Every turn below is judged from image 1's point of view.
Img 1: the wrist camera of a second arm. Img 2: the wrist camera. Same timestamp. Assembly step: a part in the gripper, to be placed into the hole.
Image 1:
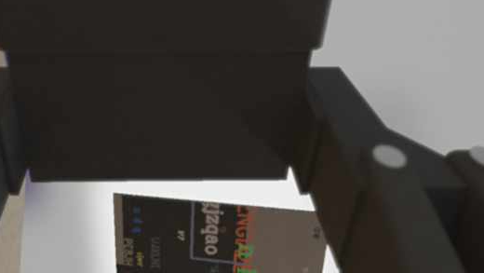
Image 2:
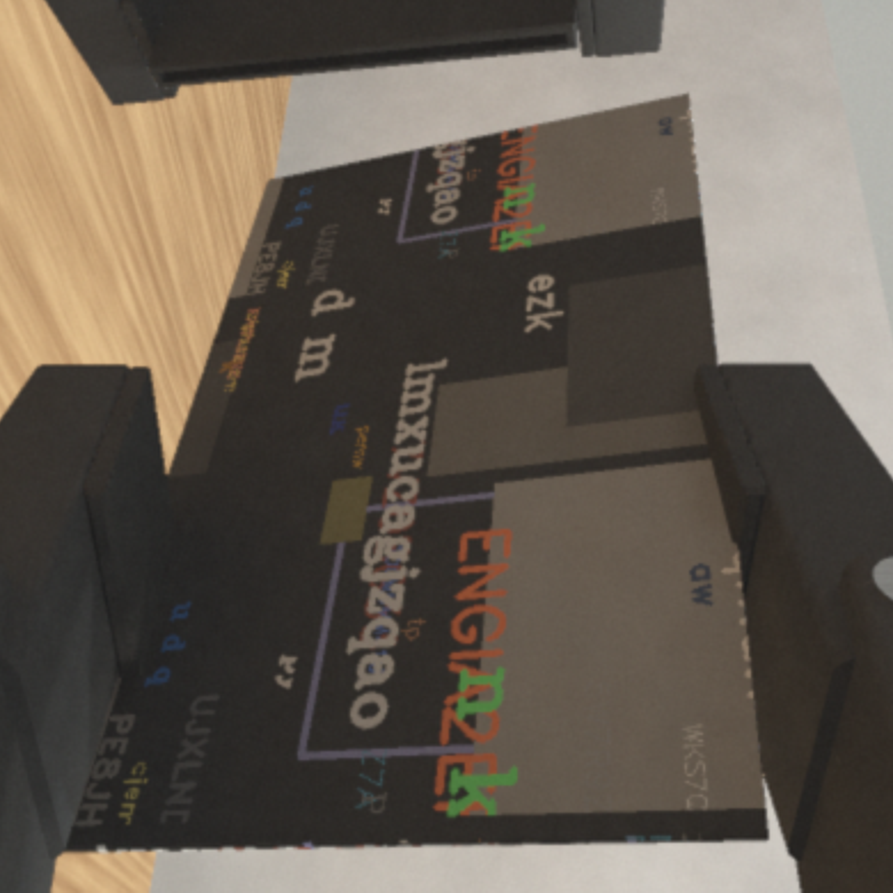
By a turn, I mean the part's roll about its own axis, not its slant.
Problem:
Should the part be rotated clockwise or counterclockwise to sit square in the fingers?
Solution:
Counterclockwise

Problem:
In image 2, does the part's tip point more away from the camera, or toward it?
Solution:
Away

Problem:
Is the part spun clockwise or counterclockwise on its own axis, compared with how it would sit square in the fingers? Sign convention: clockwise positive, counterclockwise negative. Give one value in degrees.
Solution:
18
